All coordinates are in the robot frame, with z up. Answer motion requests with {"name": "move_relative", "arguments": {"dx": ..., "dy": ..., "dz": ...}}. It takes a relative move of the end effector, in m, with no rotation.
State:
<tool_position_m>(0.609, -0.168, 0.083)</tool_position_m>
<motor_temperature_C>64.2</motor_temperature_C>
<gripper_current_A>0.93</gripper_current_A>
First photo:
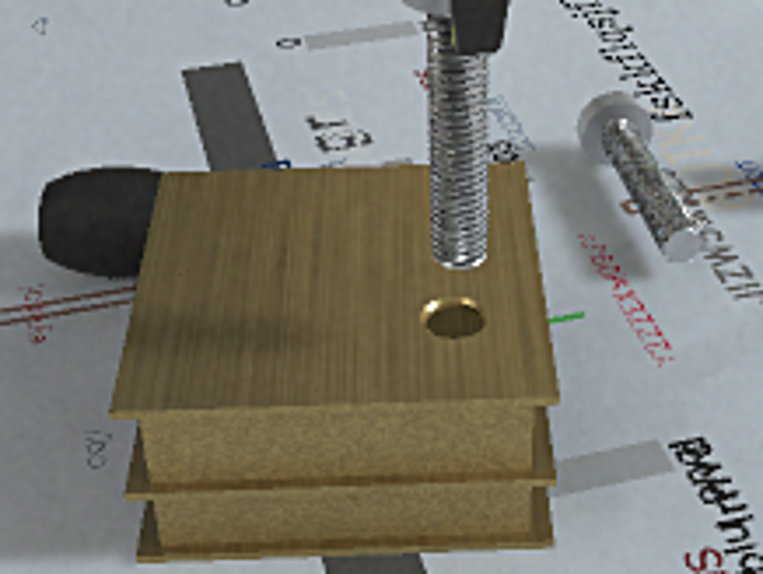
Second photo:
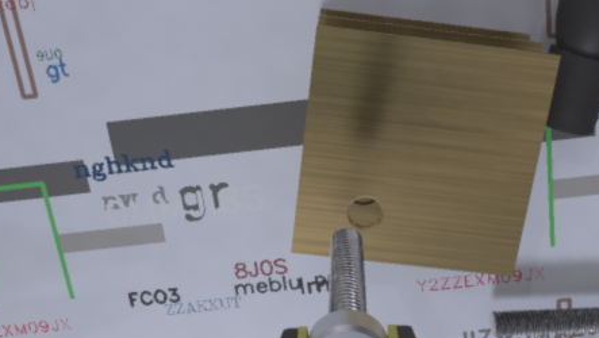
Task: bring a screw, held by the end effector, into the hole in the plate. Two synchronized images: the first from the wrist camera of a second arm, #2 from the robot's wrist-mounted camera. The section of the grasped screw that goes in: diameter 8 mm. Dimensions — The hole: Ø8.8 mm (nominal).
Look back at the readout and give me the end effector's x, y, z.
(0.609, -0.168, 0.083)
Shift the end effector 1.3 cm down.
{"name": "move_relative", "arguments": {"dx": 0.000, "dy": 0.000, "dz": -0.013}}
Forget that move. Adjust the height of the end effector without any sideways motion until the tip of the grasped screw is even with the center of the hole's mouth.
{"name": "move_relative", "arguments": {"dx": 0.000, "dy": 0.000, "dz": -0.015}}
